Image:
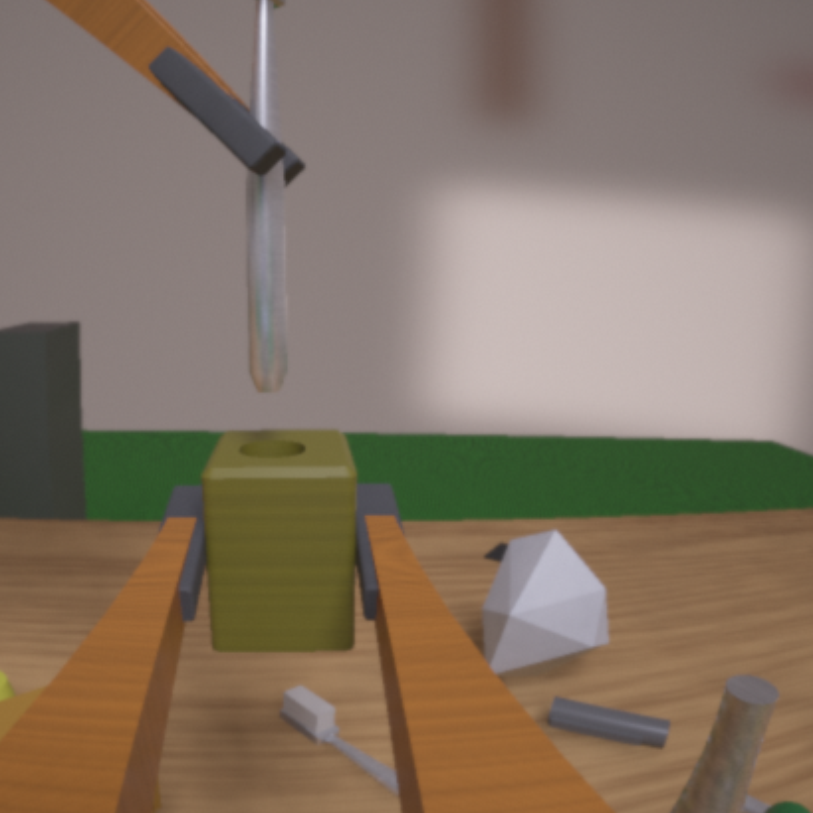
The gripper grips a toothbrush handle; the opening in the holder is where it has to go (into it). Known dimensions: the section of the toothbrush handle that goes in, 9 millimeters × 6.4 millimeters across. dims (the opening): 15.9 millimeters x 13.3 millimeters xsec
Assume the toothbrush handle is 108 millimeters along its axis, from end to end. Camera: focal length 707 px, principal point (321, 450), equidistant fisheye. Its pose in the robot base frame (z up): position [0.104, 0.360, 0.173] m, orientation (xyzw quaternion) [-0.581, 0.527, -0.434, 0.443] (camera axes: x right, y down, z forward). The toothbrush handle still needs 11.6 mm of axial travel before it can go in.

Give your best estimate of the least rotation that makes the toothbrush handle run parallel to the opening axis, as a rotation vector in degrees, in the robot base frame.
[1, 0, 0]
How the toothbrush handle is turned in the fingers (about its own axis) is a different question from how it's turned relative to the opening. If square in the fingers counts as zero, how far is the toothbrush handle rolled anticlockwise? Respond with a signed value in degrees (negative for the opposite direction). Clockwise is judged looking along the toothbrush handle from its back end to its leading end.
-14
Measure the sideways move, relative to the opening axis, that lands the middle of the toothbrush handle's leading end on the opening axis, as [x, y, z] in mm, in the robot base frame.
[-1.7, -0.7, 0.0]
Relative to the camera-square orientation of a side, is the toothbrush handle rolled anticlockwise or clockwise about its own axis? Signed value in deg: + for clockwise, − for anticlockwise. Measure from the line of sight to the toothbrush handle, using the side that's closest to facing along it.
29
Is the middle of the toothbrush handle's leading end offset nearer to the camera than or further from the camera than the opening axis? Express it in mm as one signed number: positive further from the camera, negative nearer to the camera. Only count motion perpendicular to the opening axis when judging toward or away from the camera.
1.8
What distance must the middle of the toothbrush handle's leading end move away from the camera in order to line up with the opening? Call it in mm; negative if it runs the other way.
-1.8
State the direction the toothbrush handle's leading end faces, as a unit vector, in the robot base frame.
[-0.01, -0.05, -1.00]
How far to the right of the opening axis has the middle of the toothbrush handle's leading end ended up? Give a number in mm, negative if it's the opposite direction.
-0.5
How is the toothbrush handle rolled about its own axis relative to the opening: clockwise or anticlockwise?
clockwise
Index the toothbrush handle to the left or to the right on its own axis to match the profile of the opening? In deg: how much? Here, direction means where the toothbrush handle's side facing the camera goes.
26° right
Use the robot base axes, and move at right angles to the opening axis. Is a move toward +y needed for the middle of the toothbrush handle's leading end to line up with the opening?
no
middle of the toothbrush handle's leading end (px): (269, 391)
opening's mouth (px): (272, 448)
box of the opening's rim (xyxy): [239, 440, 305, 457]
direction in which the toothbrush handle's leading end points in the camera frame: [0.01, 0.97, 0.22]
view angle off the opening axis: 77°
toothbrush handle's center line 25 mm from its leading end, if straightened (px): (267, 267)
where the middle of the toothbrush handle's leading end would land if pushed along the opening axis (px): (270, 446)
